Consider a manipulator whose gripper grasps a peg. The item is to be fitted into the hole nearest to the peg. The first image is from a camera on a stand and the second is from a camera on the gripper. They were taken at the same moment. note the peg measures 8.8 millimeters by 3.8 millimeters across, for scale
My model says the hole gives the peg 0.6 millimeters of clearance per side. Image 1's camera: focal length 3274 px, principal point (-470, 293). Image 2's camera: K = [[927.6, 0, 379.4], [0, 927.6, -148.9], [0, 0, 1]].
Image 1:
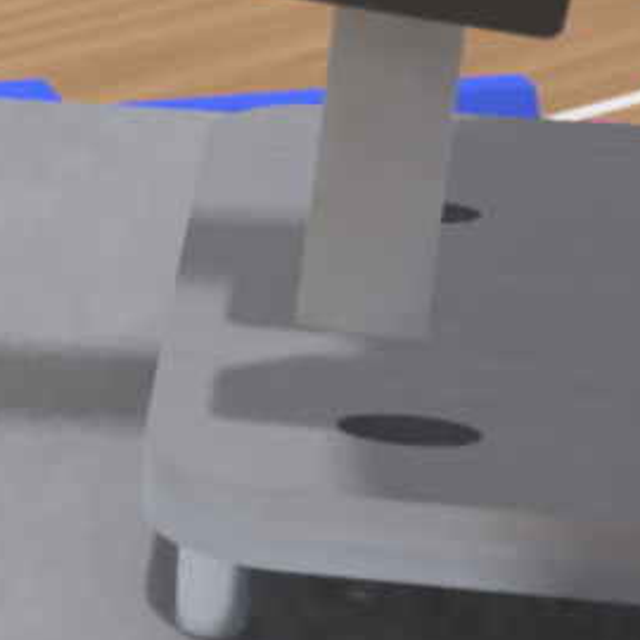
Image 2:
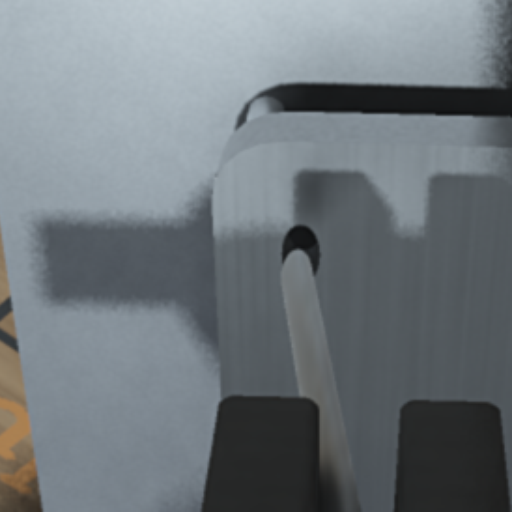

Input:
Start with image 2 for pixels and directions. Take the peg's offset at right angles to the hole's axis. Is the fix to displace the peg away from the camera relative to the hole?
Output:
Yes
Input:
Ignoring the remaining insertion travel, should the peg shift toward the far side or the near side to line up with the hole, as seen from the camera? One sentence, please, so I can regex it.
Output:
It should shift toward the far side.
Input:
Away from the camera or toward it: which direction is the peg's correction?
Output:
Away from the camera.
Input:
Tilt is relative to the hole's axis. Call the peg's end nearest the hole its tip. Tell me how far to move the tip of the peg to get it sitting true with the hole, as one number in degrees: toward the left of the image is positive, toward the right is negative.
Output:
-14°
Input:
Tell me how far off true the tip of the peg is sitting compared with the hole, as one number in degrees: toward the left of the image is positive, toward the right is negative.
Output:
14°
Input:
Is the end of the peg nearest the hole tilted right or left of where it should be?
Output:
left
